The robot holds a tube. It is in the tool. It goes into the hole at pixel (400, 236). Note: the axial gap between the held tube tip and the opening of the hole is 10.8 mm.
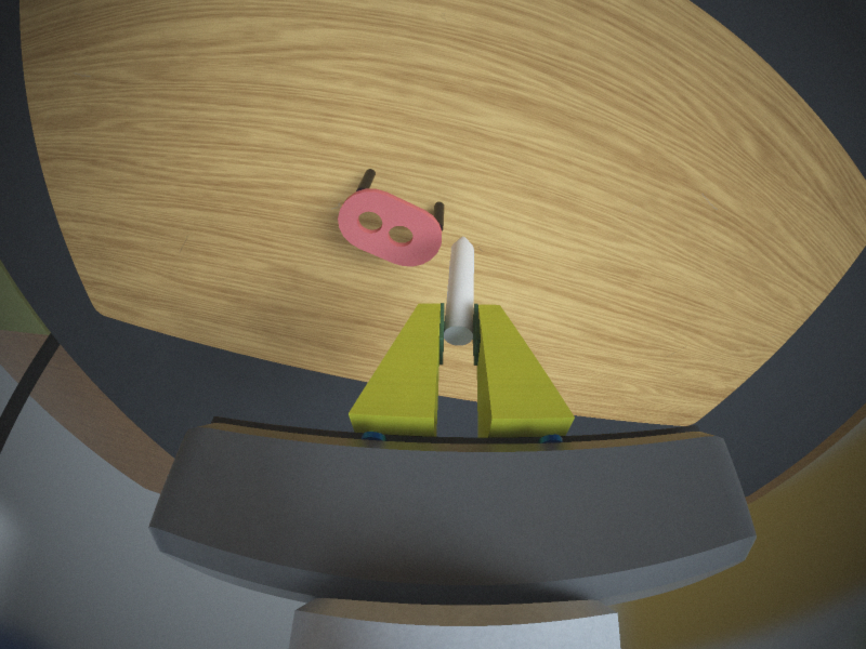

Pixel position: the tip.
(462, 238)
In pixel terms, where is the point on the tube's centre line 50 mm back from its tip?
(458, 327)
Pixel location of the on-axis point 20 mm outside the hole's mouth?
(394, 263)
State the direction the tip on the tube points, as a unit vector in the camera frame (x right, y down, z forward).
[0.09, -0.71, 0.70]
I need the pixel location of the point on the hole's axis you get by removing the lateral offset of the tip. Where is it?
(397, 250)
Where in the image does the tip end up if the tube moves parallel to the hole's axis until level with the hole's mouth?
(462, 225)
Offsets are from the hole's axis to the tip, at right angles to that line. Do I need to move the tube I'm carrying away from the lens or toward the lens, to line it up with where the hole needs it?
I need to move it away from the lens.
